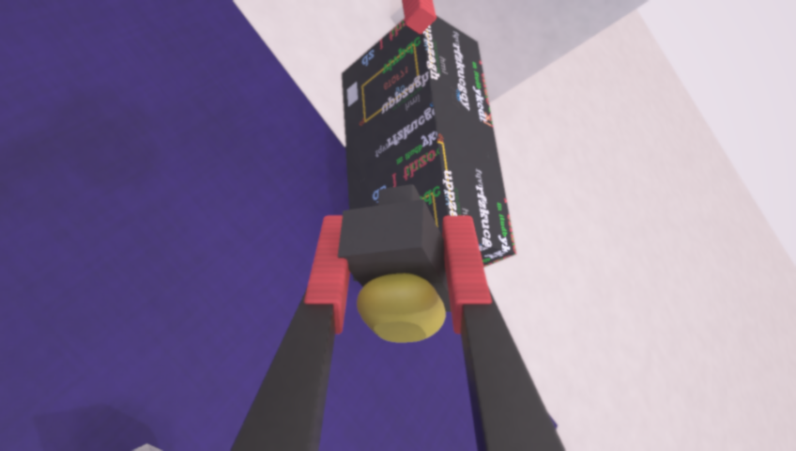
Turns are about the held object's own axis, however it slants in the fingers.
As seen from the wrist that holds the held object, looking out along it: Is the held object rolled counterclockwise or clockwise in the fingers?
counterclockwise
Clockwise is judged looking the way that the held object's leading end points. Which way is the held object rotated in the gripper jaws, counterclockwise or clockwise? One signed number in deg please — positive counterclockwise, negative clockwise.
18
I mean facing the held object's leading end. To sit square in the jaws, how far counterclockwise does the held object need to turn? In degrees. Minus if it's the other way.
18
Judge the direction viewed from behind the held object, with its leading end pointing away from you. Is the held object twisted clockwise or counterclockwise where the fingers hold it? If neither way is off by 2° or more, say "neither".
counterclockwise
